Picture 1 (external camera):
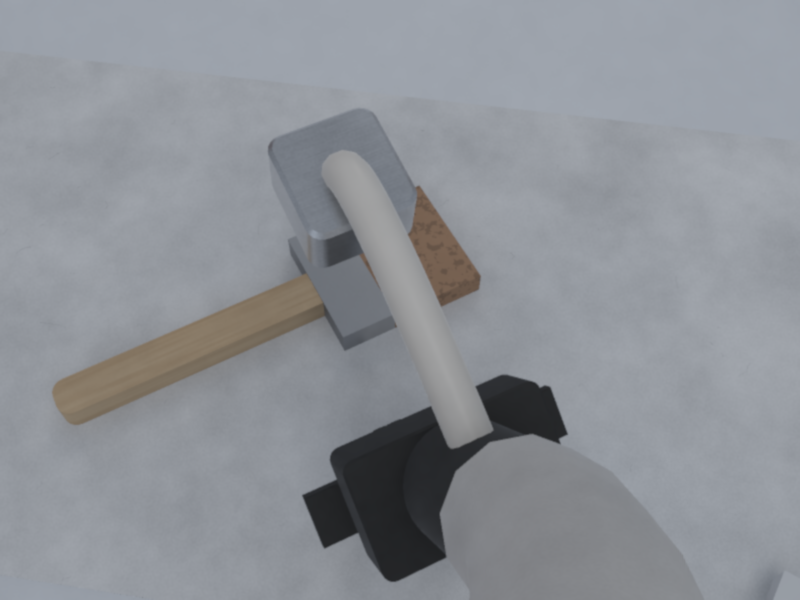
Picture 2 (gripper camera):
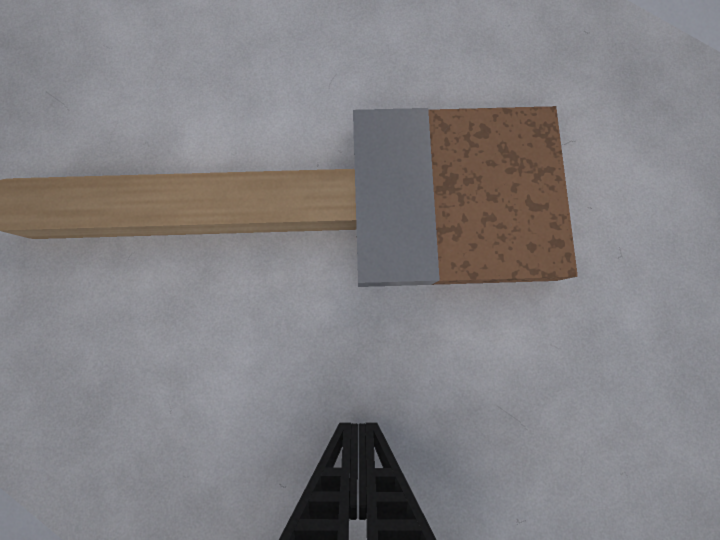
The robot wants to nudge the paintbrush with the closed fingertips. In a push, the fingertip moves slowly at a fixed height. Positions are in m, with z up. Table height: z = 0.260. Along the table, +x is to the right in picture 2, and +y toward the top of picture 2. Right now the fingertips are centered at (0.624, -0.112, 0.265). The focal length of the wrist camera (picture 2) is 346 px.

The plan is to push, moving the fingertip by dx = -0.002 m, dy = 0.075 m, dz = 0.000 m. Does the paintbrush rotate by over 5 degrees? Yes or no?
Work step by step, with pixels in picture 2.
The push goes from (358, 429) to (353, 204).
In picture 2, it goes mostly up.
The center of mass is at (354, 200).
The push's line passes through the center of mass.
Pushing up, through the center of mass, slides it with almost no turn.
Answer: No

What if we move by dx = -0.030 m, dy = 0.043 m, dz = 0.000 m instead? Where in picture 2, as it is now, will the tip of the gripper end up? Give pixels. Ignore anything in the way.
(271, 294)

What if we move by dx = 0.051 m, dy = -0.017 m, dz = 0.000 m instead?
(520, 486)
